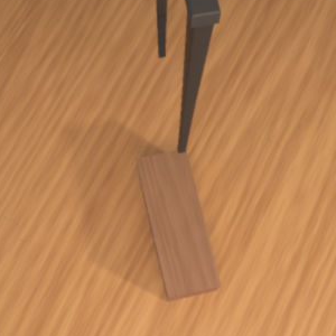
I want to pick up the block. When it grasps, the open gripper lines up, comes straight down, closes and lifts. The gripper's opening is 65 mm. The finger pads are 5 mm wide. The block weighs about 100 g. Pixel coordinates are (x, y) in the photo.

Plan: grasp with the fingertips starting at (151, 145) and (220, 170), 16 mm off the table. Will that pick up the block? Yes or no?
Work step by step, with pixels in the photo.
Way in: clear.
The fingers overlap it by 18 mm from their tips.
They meet a corner or a slope.
That's too steep for friction to hold.
Answer: No
